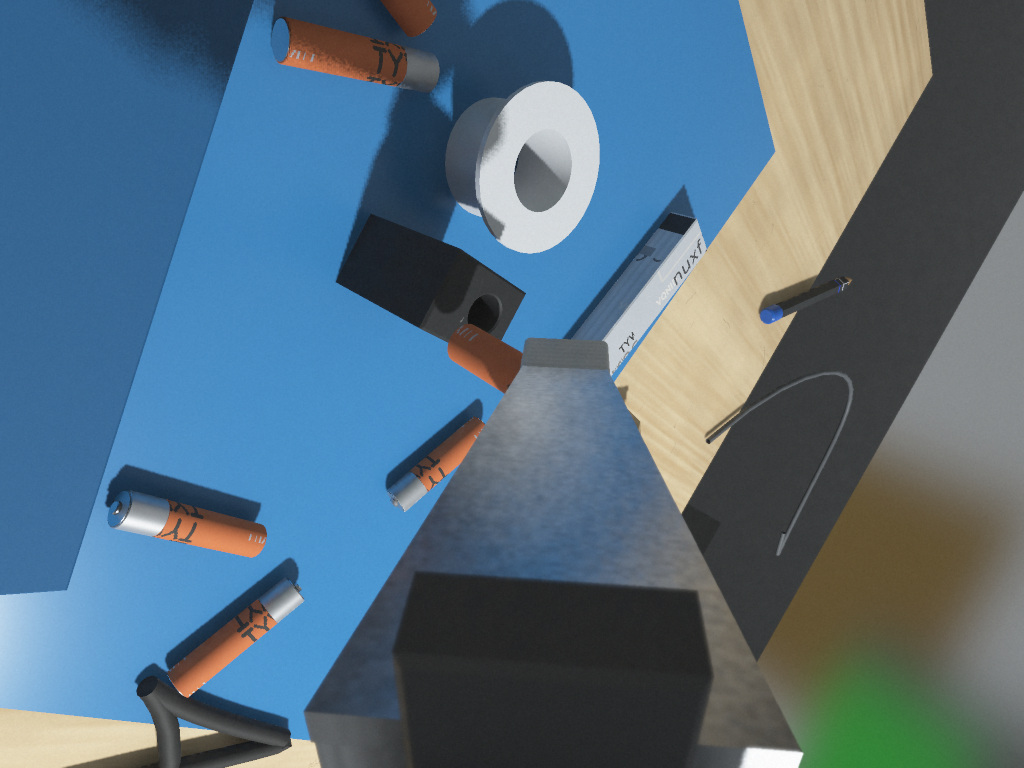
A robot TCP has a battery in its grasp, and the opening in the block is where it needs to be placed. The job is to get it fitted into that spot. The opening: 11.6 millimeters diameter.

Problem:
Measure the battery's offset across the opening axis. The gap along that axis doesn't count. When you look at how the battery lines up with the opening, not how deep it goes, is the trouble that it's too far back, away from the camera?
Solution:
No
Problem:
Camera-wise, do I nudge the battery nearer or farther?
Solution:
farther
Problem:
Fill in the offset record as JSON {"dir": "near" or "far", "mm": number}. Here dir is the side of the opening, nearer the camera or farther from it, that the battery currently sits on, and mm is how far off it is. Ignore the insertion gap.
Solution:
{"dir": "near", "mm": 13.4}
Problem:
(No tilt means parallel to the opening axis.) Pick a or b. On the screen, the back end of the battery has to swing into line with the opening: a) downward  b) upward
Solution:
b
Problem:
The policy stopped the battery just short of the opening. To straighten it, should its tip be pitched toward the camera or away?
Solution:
Its tip should be pitched away from the camera.
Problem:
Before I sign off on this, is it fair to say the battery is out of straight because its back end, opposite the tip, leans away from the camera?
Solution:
Yes
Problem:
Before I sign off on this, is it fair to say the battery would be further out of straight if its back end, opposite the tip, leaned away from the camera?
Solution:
Yes
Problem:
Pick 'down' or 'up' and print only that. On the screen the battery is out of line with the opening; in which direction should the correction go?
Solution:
up
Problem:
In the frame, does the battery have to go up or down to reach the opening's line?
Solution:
It has to go up in the frame.
